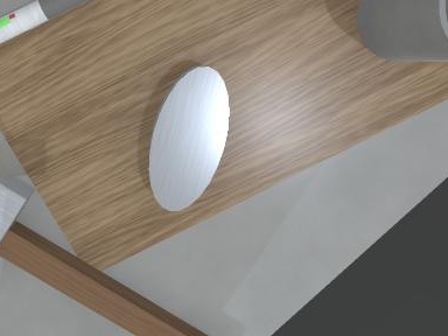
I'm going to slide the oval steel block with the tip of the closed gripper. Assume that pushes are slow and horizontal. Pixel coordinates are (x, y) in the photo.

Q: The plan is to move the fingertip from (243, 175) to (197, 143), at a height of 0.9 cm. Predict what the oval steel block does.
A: It slides along with almost no turn.
